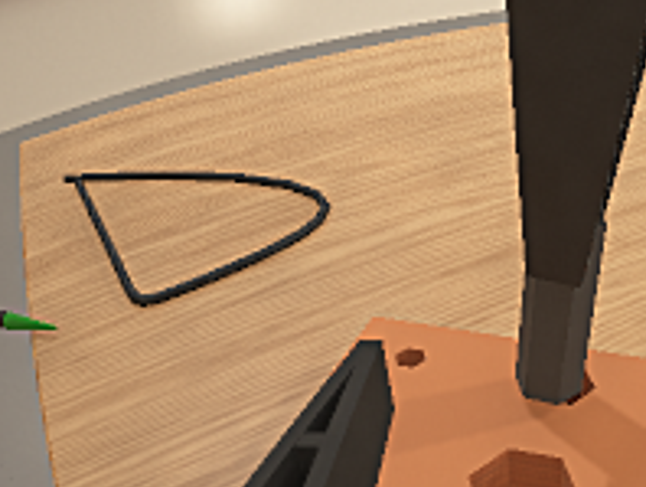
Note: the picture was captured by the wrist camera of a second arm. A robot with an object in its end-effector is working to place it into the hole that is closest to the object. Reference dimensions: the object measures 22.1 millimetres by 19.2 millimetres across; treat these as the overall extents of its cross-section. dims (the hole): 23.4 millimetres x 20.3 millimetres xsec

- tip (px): (547,383)
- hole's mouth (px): (560,382)
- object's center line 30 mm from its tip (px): (557,304)
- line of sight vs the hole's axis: 51°
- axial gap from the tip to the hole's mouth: 3.7 mm
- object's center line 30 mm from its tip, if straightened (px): (549,305)
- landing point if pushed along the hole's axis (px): (547,392)
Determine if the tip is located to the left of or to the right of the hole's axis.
left
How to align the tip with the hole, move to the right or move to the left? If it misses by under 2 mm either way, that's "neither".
right
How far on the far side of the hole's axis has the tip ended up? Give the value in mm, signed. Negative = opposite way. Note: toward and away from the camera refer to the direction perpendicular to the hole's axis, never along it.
-5.2
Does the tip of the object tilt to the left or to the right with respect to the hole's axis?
left
